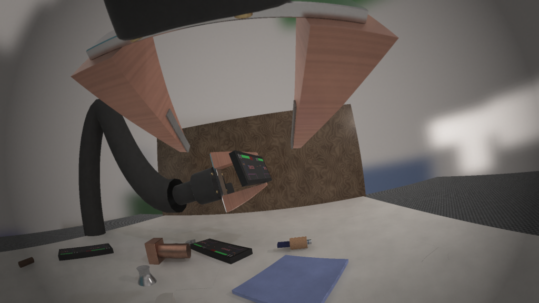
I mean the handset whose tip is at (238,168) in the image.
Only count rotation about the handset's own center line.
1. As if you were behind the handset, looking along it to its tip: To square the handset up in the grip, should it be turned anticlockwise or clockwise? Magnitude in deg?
Anticlockwise, 7°
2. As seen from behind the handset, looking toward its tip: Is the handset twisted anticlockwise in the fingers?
No
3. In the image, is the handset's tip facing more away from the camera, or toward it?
Toward
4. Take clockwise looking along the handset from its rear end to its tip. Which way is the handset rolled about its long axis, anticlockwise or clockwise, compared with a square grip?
Clockwise
